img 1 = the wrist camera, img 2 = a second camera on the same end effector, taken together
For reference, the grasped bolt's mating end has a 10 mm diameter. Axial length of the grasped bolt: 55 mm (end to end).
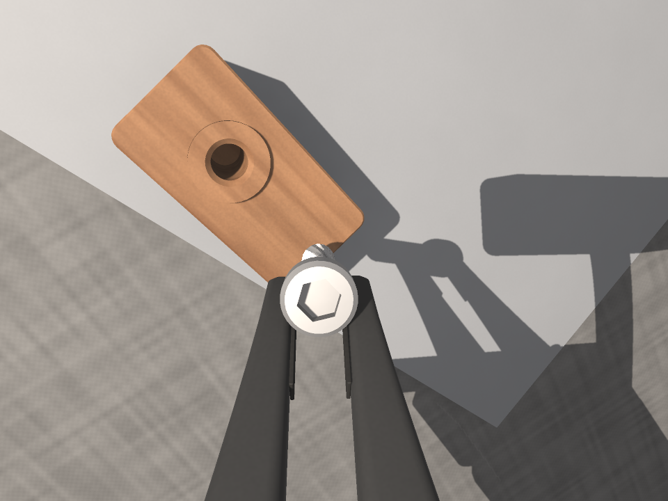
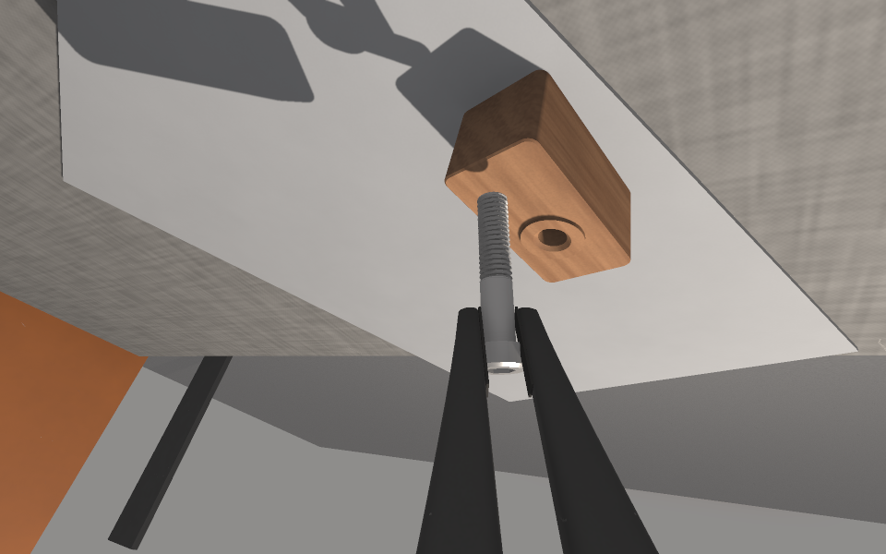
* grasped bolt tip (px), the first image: (318, 259)
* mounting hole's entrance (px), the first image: (229, 162)
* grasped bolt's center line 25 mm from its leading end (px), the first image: (318, 273)
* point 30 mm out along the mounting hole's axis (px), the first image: (236, 180)
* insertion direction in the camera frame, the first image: [-0.25, -0.30, 0.92]
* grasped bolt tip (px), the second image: (492, 199)
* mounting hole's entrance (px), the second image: (552, 240)
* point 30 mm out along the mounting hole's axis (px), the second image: (544, 308)
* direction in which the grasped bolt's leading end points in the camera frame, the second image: [0.00, -0.93, 0.37]
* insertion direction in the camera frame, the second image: [0.21, -0.83, 0.52]
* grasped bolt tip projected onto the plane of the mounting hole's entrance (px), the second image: (497, 176)
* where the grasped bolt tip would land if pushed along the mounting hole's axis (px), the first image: (311, 249)
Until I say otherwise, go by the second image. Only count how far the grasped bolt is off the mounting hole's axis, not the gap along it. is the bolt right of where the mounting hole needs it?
no
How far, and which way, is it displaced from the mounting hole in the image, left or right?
22.6 mm left
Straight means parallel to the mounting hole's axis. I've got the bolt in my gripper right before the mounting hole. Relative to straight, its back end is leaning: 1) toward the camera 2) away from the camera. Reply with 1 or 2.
2
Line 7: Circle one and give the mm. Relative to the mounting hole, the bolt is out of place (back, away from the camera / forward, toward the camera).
Forward, toward the camera, 30.0 mm
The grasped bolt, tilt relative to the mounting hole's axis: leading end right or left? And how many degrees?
12° left
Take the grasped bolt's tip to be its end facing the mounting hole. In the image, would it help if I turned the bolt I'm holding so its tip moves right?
Yes
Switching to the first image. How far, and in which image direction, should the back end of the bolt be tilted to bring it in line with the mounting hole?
12° to the right
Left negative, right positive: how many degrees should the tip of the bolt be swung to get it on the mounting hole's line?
-12°
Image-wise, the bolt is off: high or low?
Low
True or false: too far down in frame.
True
